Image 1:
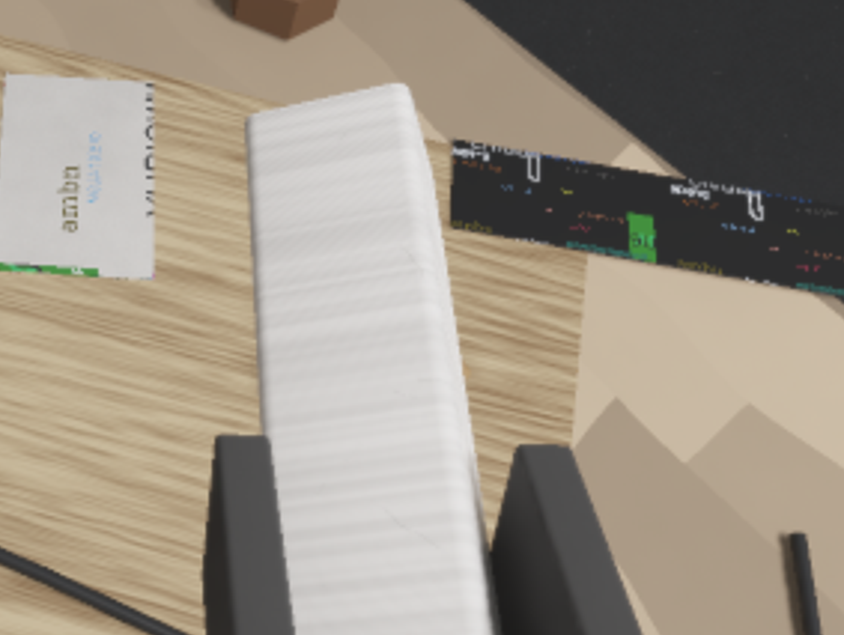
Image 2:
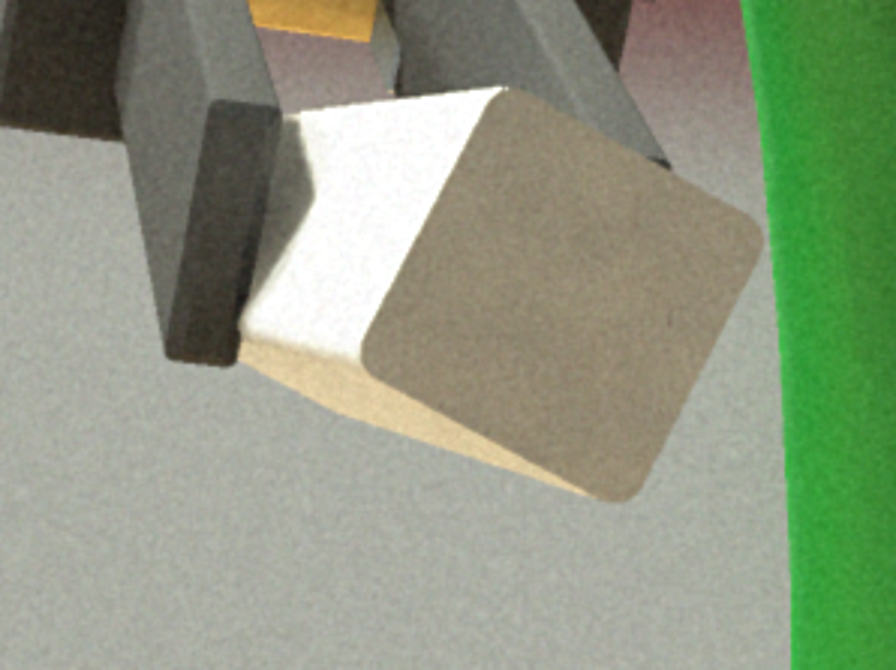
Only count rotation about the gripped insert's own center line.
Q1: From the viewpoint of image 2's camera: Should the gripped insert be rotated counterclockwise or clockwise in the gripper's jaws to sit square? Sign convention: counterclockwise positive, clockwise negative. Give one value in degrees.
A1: 21
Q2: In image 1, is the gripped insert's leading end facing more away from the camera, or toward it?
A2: Away
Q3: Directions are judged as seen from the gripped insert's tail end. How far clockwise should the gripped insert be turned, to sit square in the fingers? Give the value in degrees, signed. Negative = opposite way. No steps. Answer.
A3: 21
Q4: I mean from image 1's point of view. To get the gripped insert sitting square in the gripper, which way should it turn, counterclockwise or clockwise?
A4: Clockwise
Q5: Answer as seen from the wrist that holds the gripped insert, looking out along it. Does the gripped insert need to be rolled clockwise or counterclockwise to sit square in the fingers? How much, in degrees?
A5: 21° clockwise
